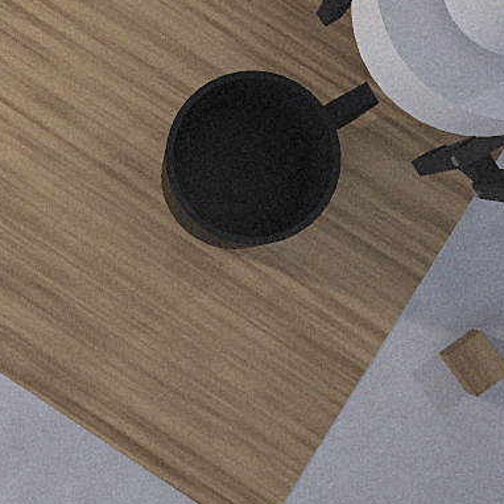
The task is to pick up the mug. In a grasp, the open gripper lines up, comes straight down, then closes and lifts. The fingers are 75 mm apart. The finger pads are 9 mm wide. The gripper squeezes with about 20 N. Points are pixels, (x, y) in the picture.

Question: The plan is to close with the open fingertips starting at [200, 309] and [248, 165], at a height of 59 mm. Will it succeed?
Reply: Yes
